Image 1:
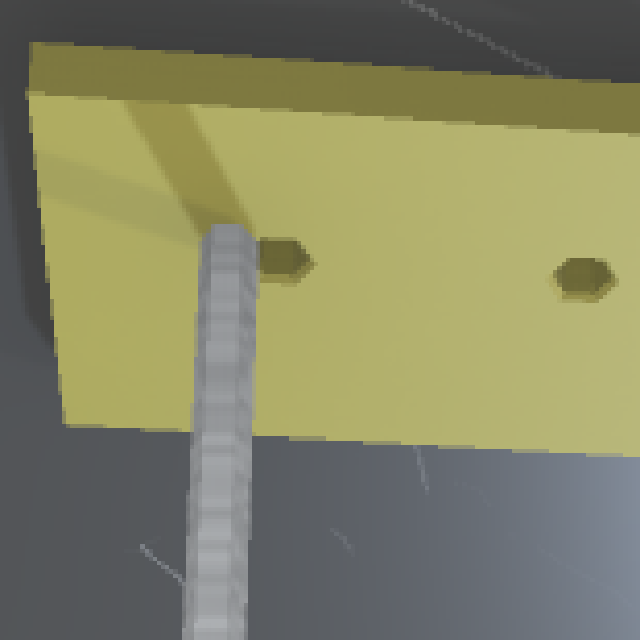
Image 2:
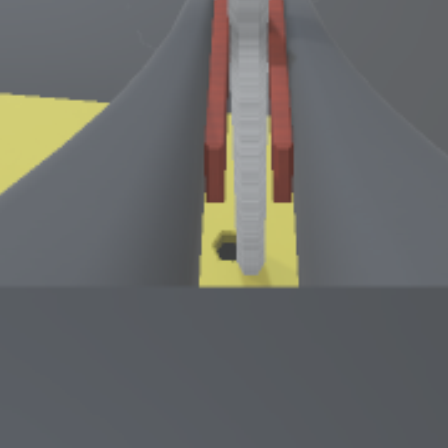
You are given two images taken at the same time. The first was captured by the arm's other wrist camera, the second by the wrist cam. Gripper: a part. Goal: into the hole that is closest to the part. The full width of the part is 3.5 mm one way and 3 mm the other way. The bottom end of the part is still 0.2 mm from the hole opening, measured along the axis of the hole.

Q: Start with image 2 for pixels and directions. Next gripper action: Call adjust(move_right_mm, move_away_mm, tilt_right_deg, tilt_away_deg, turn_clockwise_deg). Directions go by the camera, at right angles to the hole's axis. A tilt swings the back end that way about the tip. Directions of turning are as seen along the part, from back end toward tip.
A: adjust(-2.7, 2.1, 0, 1, 5)
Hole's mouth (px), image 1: (278, 261)
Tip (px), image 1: (229, 240)
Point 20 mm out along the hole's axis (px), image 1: (268, 548)
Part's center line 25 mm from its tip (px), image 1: (215, 603)
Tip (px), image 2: (250, 262)
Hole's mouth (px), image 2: (229, 246)
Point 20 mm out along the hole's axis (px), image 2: (227, 188)
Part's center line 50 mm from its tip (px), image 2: (249, 105)
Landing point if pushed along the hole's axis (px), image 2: (250, 263)
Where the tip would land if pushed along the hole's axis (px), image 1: (229, 237)
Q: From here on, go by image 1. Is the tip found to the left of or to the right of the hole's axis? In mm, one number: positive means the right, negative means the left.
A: -2.9
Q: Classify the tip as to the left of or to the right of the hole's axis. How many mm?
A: Left, 2.9 mm
